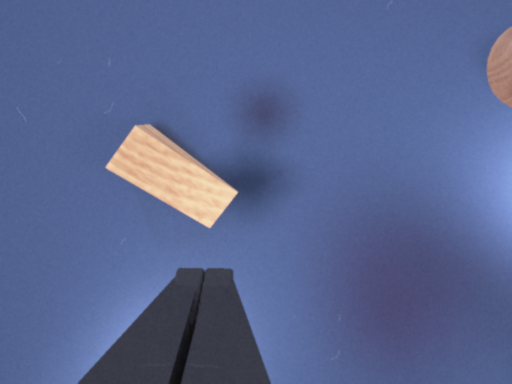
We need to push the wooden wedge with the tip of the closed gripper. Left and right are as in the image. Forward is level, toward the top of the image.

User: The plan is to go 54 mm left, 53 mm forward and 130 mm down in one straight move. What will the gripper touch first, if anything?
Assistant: The wooden wedge
